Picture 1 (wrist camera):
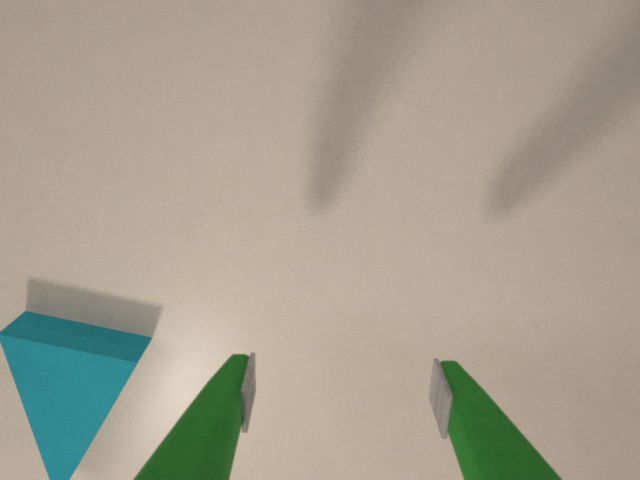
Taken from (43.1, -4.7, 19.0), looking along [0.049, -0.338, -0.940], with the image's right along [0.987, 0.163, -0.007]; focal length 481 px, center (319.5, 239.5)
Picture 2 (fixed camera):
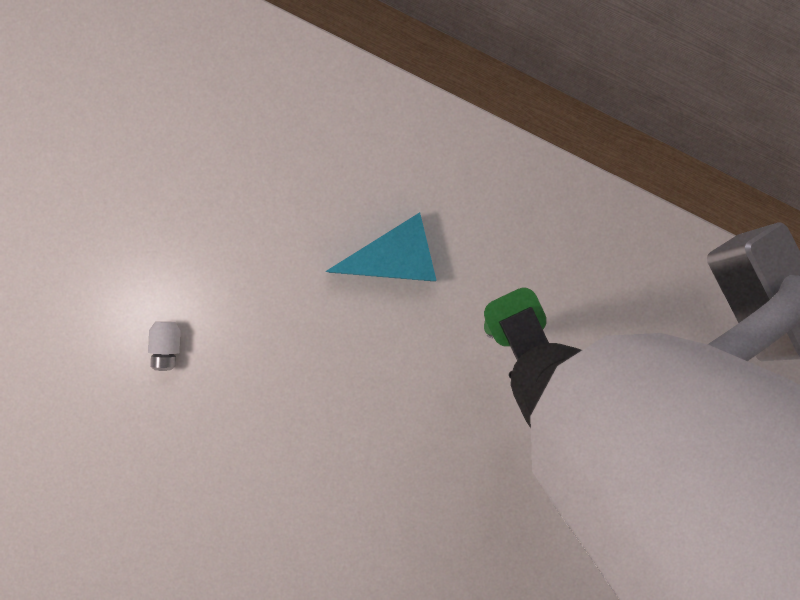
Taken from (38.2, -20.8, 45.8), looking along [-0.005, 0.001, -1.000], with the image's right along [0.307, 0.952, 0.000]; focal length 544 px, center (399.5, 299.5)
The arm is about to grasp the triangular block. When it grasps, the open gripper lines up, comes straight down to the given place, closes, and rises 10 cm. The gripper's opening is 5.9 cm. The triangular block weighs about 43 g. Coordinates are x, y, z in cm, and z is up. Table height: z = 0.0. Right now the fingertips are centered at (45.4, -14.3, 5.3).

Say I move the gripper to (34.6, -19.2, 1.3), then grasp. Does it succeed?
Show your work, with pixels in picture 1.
Open fingertips: (10, 376) and (145, 380)
Their height above the table: 1.3 cm
Way in: clear.
The fingers overlap it by 0.7 cm from their tips.
Width at the pads: 4.9 cm
Once gripped, the pads press on it about 20° from head-on.
Weight: about 43 g
Center of mass: (74, 389), 1.0 cm horizontally from the middle of where it's gripped
The pads can hold that.
Answer: Yes

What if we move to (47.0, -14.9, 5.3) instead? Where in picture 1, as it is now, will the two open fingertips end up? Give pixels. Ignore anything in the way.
(300, 393) and (472, 399)

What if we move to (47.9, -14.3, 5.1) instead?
(329, 378) and (500, 383)
